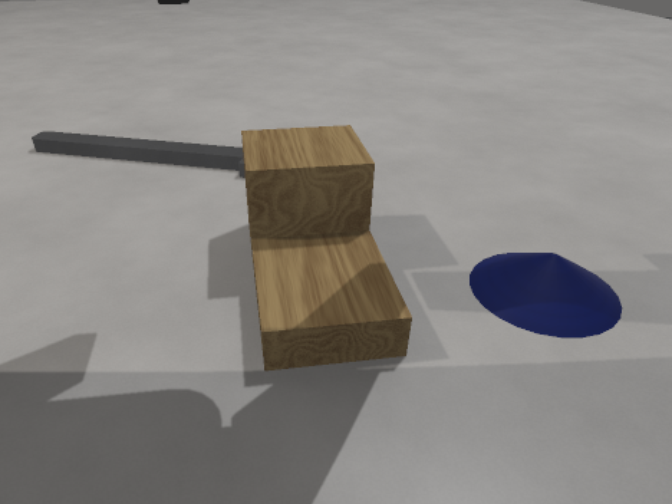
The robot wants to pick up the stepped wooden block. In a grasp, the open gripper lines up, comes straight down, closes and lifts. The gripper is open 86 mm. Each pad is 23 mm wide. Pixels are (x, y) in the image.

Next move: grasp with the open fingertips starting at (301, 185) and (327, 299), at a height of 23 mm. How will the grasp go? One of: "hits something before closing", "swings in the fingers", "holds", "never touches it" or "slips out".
hits something before closing
